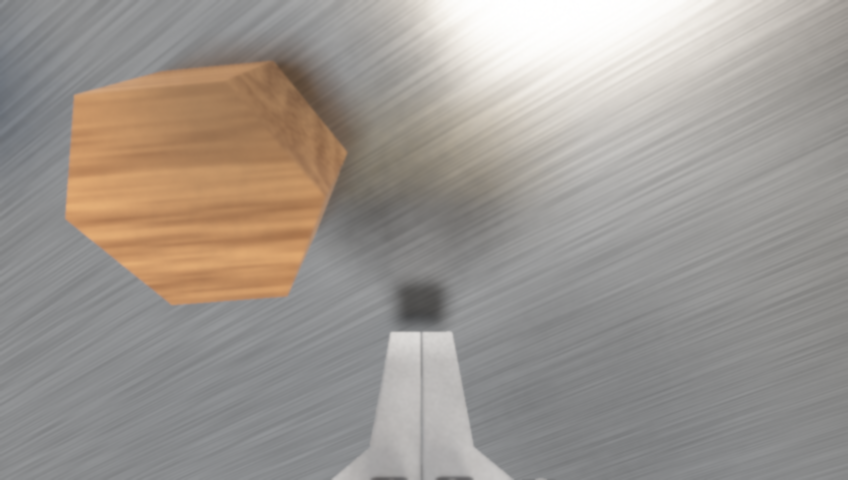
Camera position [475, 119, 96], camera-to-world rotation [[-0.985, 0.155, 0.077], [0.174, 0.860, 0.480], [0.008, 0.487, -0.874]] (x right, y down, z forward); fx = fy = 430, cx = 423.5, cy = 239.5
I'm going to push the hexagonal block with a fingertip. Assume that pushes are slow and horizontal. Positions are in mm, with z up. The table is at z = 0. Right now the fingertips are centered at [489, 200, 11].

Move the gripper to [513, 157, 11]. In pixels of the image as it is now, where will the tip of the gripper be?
[279, 227]

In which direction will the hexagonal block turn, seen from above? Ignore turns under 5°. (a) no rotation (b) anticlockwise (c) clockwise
a

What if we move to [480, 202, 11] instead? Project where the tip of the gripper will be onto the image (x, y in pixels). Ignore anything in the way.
[455, 357]

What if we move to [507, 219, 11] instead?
[371, 410]

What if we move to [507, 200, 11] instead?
[357, 364]

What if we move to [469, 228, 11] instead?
[506, 416]
